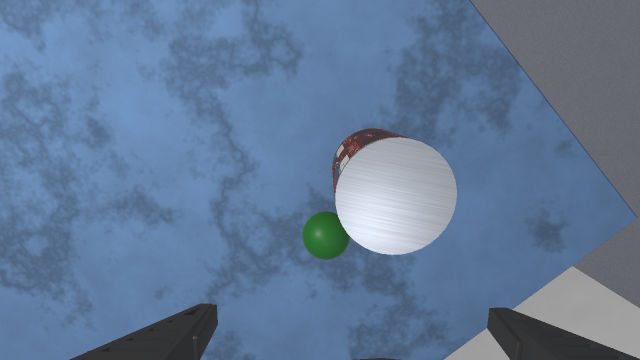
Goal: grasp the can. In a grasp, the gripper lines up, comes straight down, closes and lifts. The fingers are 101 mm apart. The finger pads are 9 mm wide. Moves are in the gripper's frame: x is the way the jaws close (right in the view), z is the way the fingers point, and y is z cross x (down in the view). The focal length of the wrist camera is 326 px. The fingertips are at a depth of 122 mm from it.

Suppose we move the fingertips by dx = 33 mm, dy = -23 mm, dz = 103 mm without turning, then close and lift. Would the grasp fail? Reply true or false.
false

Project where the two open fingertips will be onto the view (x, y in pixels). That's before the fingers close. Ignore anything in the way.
(314, 190) and (466, 191)

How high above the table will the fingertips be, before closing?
91 mm

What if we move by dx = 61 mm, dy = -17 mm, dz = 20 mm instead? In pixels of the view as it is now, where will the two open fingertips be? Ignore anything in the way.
(374, 252) and (617, 254)

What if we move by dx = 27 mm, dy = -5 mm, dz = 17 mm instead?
(292, 279) and (534, 282)

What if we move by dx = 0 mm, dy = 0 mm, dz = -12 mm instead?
(206, 334) and (504, 338)

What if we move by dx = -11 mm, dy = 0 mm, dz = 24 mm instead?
(211, 280) and (436, 283)
